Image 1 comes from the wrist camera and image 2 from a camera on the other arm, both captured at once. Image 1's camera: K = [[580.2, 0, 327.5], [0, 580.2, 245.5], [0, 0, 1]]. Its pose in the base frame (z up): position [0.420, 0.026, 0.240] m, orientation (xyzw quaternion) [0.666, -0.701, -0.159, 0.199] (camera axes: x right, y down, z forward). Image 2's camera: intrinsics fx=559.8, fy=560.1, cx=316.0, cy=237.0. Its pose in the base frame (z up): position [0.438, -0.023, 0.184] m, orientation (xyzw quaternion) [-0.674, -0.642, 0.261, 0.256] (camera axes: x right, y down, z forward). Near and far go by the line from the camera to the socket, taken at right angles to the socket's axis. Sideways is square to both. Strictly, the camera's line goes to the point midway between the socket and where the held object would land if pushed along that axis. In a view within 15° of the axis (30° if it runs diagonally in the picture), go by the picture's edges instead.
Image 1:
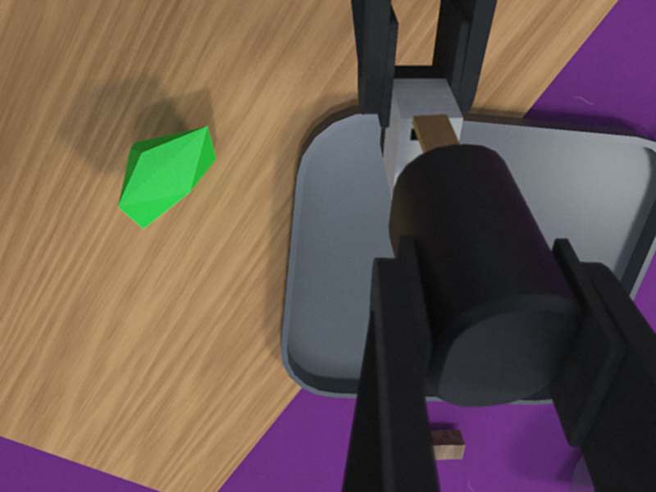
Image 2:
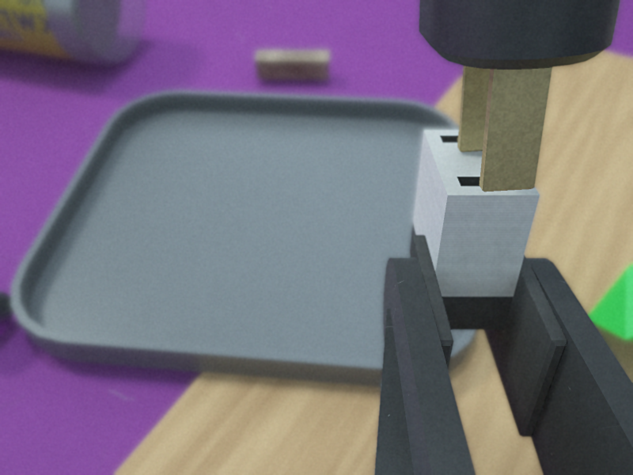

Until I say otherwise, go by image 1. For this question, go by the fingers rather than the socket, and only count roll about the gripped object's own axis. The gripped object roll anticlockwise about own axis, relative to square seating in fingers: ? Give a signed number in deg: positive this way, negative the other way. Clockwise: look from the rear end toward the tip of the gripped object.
-1

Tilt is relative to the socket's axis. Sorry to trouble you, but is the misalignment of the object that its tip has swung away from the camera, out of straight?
No

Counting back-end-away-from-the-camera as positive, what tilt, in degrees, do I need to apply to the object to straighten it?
-6 degrees

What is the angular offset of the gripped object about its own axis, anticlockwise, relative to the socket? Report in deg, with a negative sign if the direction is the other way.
0

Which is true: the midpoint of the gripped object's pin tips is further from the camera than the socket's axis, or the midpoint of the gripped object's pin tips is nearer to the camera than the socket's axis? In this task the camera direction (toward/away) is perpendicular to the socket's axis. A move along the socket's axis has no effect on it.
nearer

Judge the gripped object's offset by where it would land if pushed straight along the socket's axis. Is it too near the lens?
Yes

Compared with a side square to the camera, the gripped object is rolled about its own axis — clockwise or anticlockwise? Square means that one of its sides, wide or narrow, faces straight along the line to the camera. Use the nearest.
clockwise

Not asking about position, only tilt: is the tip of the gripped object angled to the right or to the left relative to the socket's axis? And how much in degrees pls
left, 2 degrees

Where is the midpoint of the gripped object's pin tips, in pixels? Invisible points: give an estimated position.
(424, 145)

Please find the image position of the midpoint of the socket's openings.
(425, 162)

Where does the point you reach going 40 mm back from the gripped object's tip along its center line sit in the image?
(485, 311)

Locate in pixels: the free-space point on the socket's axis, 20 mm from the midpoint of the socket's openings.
(445, 226)

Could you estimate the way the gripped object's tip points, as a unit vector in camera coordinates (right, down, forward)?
[-0.10, -0.71, 0.69]

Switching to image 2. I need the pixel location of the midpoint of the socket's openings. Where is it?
(475, 158)

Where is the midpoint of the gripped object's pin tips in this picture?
(492, 168)

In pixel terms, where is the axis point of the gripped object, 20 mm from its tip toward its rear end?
(509, 6)

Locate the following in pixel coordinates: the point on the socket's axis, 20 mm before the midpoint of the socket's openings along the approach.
(503, 7)

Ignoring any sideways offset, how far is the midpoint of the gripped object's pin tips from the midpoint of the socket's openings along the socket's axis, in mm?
1 mm

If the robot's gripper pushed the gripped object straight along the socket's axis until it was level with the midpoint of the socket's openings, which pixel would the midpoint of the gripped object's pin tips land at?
(491, 174)

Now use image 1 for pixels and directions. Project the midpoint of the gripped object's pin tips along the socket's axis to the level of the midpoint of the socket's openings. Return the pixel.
(423, 143)
